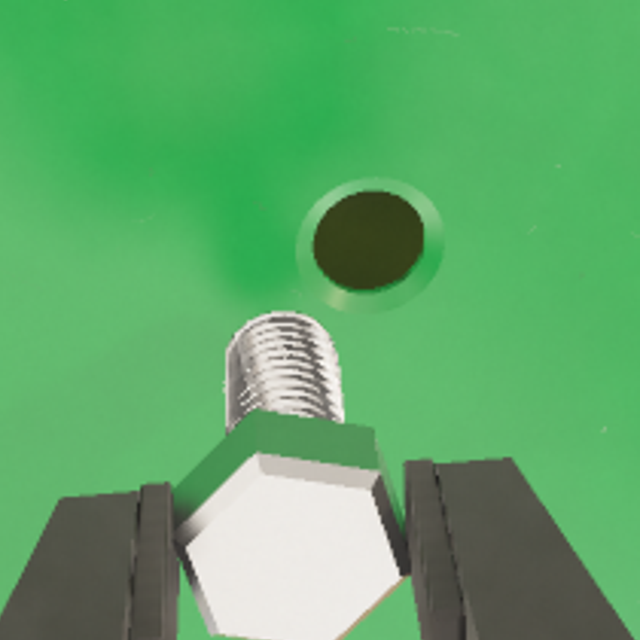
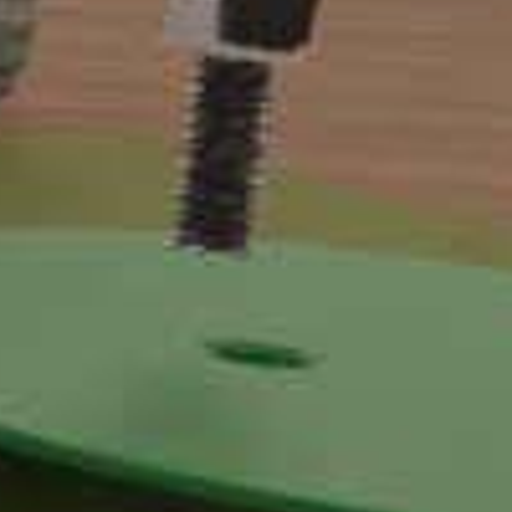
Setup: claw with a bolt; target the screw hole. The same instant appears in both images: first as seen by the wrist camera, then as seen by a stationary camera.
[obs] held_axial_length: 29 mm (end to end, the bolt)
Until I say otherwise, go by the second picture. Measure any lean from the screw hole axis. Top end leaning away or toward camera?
away
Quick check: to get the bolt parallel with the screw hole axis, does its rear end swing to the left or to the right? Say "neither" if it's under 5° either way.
neither
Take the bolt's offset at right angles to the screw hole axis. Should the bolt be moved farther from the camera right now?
No
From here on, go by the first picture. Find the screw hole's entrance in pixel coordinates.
[371, 246]
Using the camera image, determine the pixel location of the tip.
[281, 357]
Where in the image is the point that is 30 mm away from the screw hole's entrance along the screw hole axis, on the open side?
[431, 420]
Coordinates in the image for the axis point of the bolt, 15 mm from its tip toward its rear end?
[287, 453]
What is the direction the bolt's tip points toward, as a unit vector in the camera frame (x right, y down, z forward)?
[-0.11, -0.32, 0.94]
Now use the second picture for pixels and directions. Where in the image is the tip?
[210, 251]
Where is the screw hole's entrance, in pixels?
[259, 354]
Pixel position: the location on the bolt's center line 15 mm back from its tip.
[228, 116]
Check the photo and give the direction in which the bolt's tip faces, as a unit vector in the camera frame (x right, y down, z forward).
[-0.13, 0.99, 0.06]
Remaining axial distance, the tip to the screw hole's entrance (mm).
9.1 mm
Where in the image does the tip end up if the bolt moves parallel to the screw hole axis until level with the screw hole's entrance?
[199, 332]
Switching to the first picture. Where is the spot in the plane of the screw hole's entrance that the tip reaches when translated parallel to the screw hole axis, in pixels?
[271, 308]
